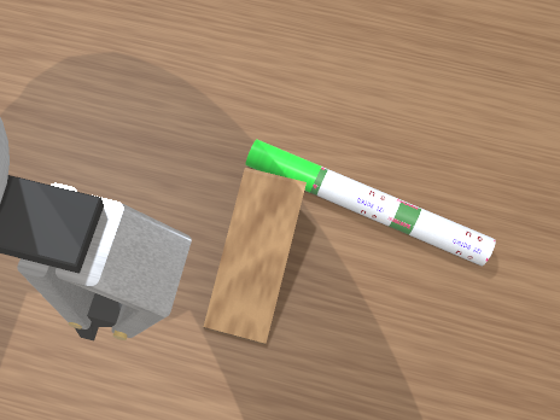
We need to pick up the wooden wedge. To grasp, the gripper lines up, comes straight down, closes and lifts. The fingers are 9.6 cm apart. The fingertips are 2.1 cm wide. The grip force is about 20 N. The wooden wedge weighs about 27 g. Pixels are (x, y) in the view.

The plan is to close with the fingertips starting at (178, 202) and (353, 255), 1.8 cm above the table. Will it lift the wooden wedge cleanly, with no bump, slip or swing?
Yes.
